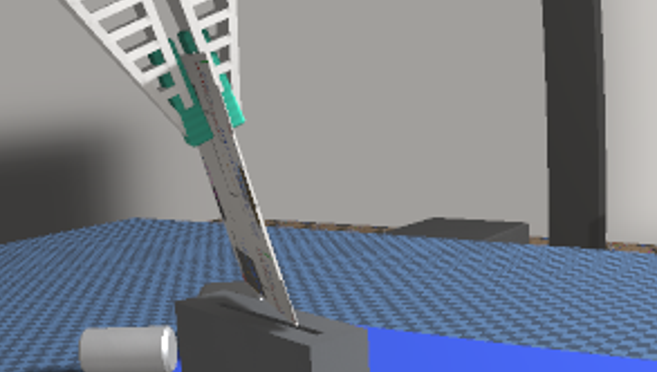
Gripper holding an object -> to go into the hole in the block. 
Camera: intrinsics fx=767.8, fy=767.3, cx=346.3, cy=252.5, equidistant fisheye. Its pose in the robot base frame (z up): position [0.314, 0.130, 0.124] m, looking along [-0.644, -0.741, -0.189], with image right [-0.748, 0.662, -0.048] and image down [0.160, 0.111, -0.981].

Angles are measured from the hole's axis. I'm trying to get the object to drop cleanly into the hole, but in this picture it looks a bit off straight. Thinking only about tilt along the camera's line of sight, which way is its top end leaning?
Toward the camera
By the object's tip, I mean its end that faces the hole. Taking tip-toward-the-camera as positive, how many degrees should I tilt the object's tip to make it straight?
8 degrees
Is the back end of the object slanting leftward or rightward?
It slants leftward.
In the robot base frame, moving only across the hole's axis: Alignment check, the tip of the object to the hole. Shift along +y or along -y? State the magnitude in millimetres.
+y, 6 mm
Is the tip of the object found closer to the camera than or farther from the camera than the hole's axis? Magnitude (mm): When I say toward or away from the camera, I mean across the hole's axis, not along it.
Hard to tell from this view: somewhere between 6 mm farther and 18 mm farther. A closer look or another angle would help.
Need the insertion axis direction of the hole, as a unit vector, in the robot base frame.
[0.00, 0.00, -1.00]
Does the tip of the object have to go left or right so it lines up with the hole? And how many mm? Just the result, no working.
left, 1 mm
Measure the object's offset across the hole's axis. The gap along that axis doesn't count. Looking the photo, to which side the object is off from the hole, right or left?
Right
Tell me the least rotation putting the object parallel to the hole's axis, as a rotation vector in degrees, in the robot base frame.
[-2, -16, 0]
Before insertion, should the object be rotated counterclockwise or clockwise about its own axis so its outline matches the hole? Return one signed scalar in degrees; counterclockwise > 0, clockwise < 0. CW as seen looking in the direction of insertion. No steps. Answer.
18
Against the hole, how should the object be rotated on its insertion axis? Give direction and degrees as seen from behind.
Anticlockwise 18°
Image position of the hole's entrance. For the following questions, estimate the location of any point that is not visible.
(265, 317)
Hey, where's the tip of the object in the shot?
(269, 301)
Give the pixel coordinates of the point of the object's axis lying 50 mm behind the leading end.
(221, 162)
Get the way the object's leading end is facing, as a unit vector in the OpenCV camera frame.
[0.27, 0.90, 0.34]
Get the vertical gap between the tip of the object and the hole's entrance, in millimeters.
3 mm
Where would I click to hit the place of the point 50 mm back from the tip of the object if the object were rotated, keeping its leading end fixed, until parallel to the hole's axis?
(259, 152)
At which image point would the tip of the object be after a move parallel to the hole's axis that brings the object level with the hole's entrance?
(269, 310)
